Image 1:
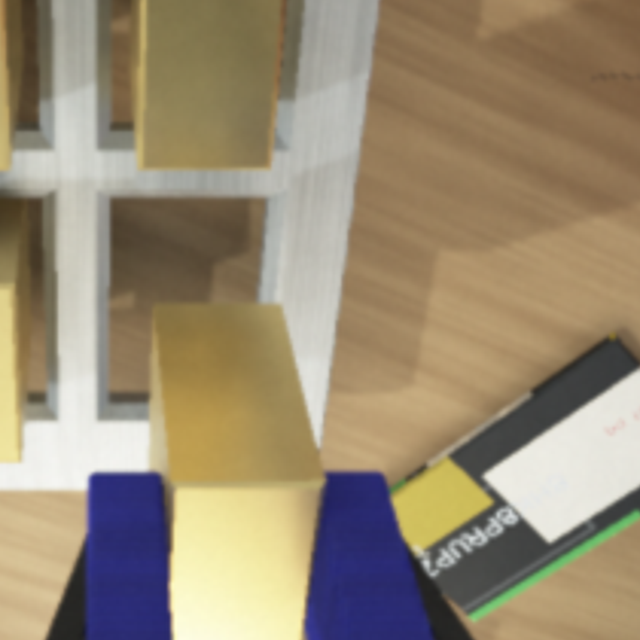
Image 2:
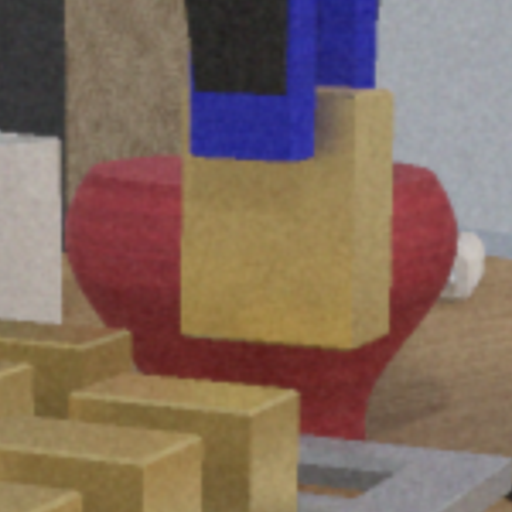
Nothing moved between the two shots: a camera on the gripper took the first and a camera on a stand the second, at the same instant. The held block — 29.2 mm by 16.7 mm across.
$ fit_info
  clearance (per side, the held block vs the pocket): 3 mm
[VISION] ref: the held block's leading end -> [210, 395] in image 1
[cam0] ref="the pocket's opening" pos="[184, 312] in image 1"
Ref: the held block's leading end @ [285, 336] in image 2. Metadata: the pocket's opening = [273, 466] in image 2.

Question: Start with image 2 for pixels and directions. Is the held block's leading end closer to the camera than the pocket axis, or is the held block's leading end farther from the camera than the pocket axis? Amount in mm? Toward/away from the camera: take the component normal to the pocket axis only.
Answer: Farther, 1.8 mm
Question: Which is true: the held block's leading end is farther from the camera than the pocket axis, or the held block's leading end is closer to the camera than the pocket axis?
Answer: Farther
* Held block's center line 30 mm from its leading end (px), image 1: [230, 532]
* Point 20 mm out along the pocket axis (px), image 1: [193, 385]
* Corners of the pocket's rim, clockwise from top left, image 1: [109, 202], [270, 202], [251, 410], [107, 411]
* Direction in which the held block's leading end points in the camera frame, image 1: [-0.01, -0.62, 0.78]
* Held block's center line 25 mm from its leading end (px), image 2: [288, 181]
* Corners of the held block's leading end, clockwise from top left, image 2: [186, 336], [227, 322], [383, 336], [348, 351]
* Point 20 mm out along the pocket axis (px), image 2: [274, 345]
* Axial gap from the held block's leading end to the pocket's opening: 21.1 mm
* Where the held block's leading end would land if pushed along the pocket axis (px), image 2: [284, 463]
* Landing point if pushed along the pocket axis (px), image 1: [200, 318]
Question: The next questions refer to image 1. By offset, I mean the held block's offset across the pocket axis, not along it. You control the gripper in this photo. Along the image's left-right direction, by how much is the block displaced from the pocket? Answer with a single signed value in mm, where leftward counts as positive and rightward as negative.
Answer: -2.2 mm
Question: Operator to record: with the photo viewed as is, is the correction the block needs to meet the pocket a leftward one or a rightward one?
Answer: Leftward
